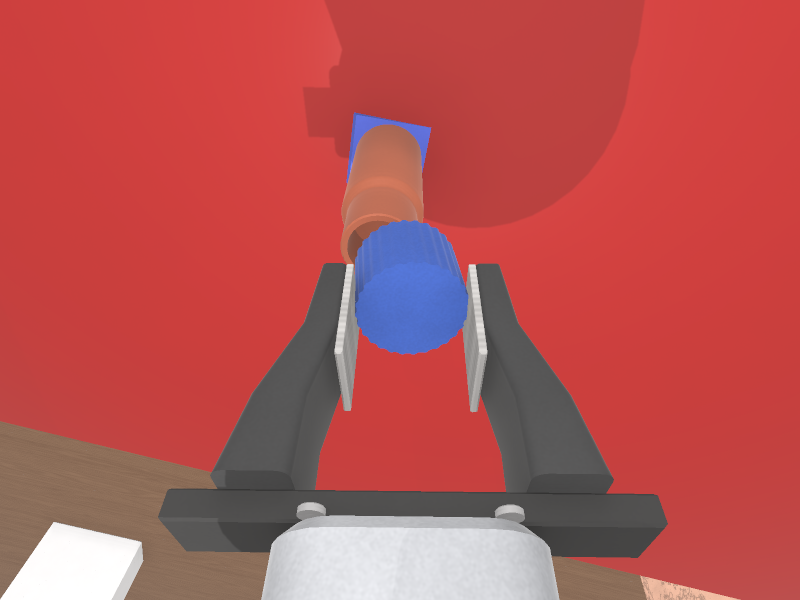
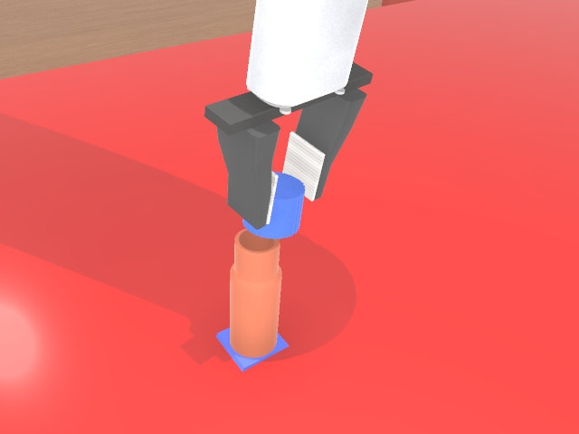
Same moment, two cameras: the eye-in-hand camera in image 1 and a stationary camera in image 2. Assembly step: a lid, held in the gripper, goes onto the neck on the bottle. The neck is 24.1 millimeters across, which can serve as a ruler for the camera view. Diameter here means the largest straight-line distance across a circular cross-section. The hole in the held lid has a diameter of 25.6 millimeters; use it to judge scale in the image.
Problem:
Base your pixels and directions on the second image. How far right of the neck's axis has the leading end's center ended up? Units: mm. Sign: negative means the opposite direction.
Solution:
6.7

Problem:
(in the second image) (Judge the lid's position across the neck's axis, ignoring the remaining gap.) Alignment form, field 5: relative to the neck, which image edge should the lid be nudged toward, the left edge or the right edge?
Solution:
Left edge

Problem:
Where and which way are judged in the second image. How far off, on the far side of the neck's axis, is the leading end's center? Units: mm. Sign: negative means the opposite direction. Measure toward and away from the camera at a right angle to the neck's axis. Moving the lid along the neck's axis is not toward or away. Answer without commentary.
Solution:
4.9

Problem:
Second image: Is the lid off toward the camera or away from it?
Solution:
away

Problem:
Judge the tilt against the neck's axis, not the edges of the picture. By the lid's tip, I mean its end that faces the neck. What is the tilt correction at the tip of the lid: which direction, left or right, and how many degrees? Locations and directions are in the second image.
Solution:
Right, 3°

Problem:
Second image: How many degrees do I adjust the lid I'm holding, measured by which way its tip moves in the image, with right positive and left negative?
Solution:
3°

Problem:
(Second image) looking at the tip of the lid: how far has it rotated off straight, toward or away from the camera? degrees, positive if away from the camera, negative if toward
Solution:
-5°

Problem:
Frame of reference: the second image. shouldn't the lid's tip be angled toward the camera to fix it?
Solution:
no
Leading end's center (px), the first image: (405, 265)
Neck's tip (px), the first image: (378, 249)
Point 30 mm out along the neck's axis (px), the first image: (372, 308)
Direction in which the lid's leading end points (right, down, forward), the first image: [-0.08, -0.58, 0.81]
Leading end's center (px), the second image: (271, 223)
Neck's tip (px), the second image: (257, 239)
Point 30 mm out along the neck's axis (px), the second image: (259, 192)
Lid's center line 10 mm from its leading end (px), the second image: (273, 206)
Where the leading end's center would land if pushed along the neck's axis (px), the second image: (270, 234)
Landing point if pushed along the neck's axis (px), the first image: (405, 252)
